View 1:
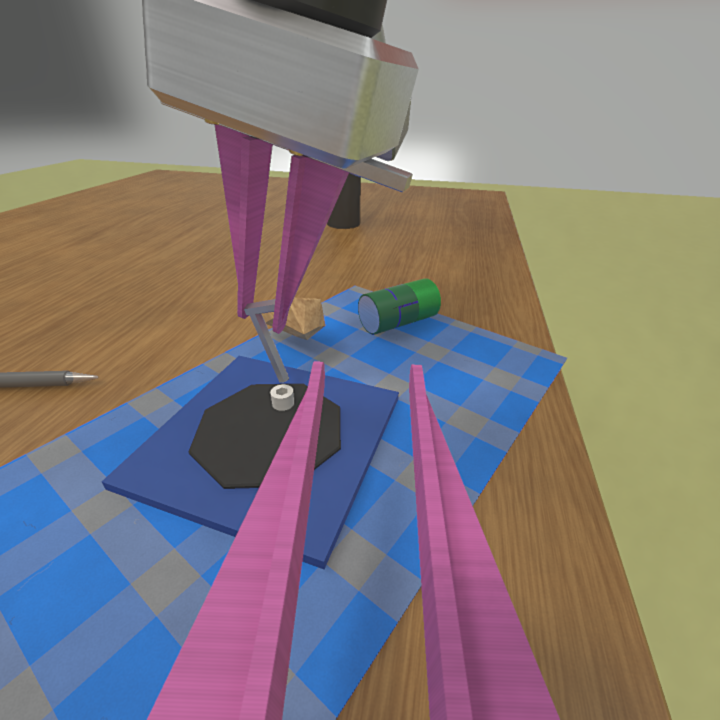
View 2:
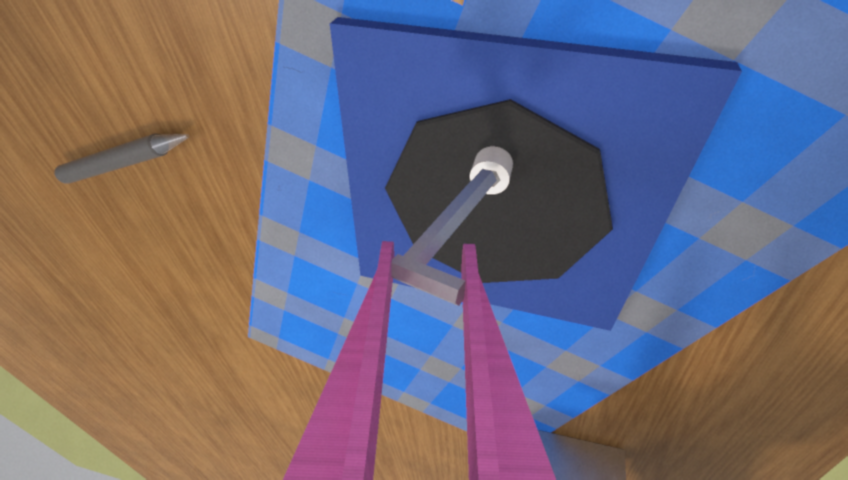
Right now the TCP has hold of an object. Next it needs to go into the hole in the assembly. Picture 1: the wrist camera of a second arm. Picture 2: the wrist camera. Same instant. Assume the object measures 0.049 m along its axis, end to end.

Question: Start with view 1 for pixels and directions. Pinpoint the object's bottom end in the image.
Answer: (284,379)
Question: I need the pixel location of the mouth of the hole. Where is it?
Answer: (281,391)
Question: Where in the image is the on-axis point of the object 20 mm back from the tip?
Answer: (271,350)
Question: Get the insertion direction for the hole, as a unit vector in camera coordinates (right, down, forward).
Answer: [-0.02, 0.82, 0.57]
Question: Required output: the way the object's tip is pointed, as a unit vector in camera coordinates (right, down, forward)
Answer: [0.26, 0.83, 0.48]
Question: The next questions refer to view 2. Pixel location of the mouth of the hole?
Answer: (489,178)
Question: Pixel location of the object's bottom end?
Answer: (487,176)
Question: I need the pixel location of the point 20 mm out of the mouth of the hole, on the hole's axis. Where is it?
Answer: (478,217)
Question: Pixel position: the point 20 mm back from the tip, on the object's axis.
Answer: (456,212)
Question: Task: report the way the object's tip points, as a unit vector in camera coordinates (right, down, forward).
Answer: [0.53, -0.60, 0.60]
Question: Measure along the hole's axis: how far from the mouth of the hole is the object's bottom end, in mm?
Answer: 5.3 mm
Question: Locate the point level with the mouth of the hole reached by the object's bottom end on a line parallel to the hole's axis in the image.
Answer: (490,167)
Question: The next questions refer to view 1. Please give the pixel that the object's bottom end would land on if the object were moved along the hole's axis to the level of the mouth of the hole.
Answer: (285,387)
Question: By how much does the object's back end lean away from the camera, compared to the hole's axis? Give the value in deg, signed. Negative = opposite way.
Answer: 8.2
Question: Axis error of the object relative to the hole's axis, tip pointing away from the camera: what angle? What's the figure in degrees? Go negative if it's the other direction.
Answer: -8.2
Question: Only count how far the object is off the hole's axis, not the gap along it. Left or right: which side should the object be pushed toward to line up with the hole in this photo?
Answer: left
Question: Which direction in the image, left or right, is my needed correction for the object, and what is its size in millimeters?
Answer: Left, 2.2 mm
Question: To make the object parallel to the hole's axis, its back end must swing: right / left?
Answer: right
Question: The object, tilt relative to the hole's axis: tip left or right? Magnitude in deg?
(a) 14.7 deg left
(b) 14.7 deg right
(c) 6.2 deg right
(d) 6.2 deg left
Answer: b
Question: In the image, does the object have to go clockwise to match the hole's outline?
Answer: Yes.
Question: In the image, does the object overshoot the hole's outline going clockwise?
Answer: No.
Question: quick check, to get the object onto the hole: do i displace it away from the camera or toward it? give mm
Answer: toward the camera, 3.7 mm
